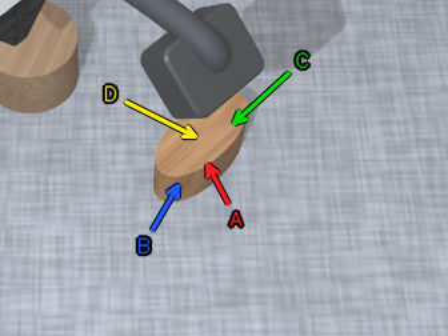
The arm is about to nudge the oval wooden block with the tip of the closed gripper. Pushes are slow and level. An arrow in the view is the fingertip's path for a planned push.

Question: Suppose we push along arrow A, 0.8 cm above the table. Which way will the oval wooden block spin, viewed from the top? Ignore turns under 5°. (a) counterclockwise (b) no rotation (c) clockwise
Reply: b
